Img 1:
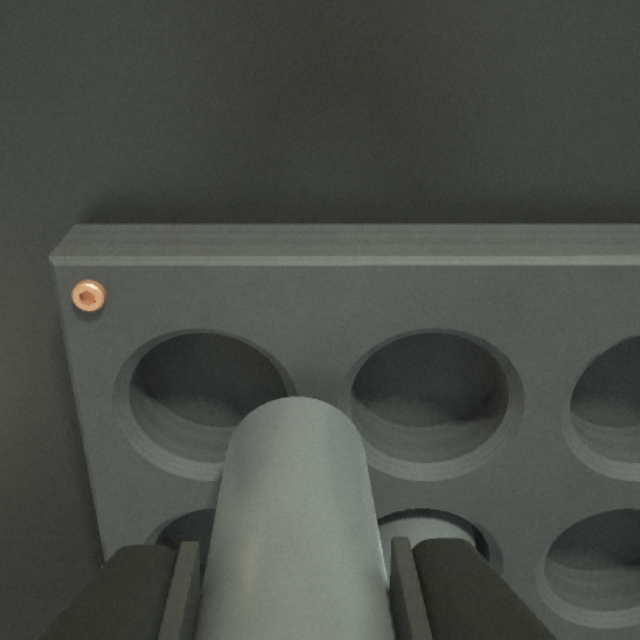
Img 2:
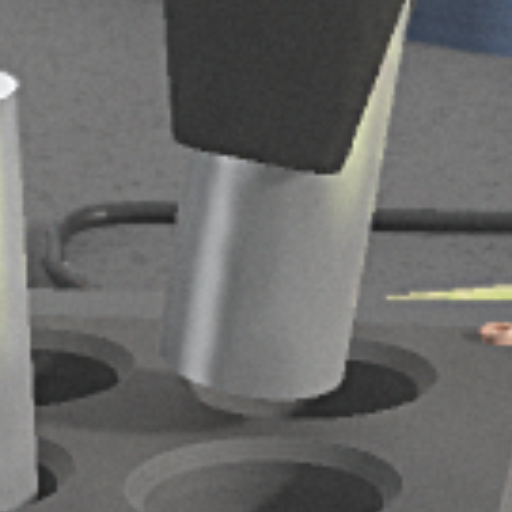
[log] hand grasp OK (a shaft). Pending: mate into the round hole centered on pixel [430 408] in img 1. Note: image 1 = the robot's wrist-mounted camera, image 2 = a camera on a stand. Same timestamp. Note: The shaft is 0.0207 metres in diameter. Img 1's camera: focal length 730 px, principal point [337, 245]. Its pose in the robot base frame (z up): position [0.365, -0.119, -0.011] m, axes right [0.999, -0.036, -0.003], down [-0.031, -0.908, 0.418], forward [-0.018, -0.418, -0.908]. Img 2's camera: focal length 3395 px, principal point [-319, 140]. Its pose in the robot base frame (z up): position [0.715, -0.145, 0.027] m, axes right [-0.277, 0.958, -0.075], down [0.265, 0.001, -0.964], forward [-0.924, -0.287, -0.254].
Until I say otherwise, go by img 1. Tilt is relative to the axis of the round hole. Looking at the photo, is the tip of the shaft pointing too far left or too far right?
It's pointing too far left.

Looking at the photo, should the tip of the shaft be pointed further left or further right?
It should be pointed further right.

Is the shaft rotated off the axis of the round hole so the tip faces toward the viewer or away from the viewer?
Away

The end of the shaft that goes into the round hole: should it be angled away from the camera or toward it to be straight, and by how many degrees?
Toward the camera, 11°

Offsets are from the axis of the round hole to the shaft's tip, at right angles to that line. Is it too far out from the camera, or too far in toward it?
Too far out from the camera, 3.2 mm.
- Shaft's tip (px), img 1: [295, 460]
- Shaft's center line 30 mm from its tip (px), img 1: [295, 604]
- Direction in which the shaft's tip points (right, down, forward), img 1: [-0.06, -0.24, 0.97]
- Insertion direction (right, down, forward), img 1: [0.00, -0.42, 0.91]
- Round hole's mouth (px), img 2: [262, 484]
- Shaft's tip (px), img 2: [249, 358]
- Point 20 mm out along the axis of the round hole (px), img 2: [255, 303]
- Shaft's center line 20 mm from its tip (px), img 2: [277, 192]
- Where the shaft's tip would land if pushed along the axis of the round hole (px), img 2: [252, 416]
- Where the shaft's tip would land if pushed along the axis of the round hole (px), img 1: [298, 430]

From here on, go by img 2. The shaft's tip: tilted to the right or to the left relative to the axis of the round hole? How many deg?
Left, 10 degrees

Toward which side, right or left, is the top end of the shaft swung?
right
